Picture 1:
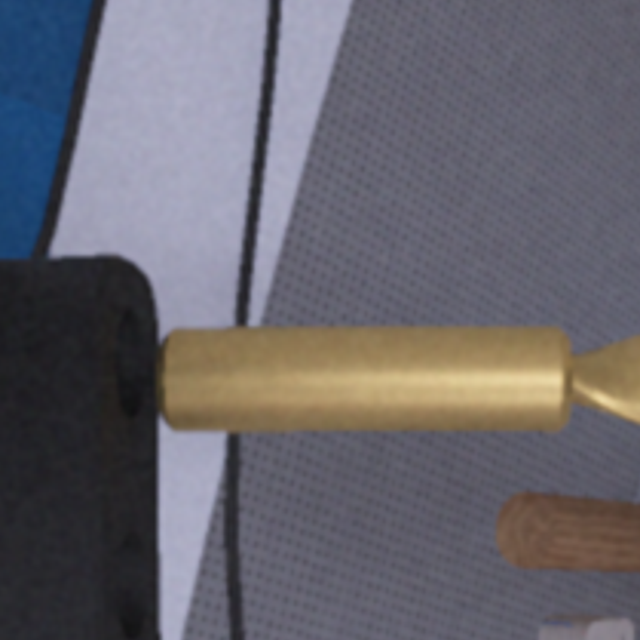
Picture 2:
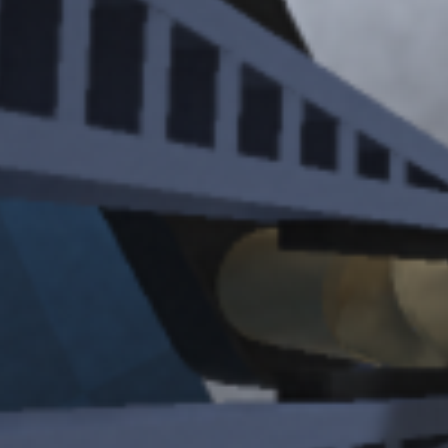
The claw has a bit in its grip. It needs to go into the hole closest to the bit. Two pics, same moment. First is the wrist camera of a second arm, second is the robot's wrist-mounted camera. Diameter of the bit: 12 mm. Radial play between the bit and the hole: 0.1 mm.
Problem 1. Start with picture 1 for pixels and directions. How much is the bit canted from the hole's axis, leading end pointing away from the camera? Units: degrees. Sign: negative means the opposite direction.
-4
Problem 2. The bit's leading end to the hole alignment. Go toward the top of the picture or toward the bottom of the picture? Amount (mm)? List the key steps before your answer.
Leading end at [164, 379], hole at [131, 363]
Gap along the axis ≈ 2.2 mm
Pushed straight in, it lands at [146, 380]
Its miss has a component of 16.6 px toward the bottom of the picture
Scale that way ≈ 8.81 px/mm
Offset = 16.6 / 8.81 = 1.9 mm
Answer: Up, 1.9 mm
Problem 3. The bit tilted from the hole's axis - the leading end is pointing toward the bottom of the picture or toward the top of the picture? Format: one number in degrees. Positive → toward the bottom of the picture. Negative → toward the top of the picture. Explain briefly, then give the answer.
Leading end at [164, 379]
50 mm back along its center line: [596, 379]
If it were straight, that would be at [597, 372]
The difference has a component of 6.9 px toward the bottom of the picture
At about 8.82 px/mm, that's 6.9 / 8.82 = 0.8 mm
Its tail end leans asin(0.8 / 50) = 1° that way, so its leading end points toward the top of the picture
Answer: -1
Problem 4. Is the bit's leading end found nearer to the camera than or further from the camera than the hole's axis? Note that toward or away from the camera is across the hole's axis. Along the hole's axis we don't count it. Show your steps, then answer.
Picture 1: leading end at [164, 379], hole at [131, 363]
Picture 2: leading end at [267, 285], hole at [313, 267]
Let g be the gap along the axis, d the offset away from picture 1's camera, and s the offset downward in picture 1
s ≈ 1.9 mm
In picture 1 it looks 3.9 mm out along the axis: 0.96 g + 0.29 d = 3.9
In picture 2 it looks -5.1 mm out along the axis: 0.32 g - 0.8 d - 0.5 s = -5.1
Solving: g = 2.2 mm, d = 6.1 mm
Answer: Further
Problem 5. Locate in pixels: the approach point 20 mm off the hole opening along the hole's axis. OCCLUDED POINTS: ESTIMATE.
[304, 359]
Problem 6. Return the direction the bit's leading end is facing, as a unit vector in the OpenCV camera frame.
[-1.00, 0.00, -0.07]
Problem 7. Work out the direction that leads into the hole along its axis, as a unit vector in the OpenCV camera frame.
[-1.00, 0.01, 0.01]
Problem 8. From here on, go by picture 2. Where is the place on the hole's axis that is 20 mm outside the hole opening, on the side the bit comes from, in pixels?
[375, 264]
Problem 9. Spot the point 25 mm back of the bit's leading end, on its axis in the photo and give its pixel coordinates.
[326, 291]
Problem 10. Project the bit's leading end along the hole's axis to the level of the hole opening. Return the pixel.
[262, 286]
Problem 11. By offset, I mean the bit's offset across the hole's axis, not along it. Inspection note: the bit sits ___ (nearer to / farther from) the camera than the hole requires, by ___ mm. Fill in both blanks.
Nearer to, 6.2 mm
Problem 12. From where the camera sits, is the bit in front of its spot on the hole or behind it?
in front
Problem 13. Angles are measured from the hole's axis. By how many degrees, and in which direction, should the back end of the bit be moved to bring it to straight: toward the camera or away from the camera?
4°, away from the camera
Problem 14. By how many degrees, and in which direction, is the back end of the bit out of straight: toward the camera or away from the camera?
4°, toward the camera
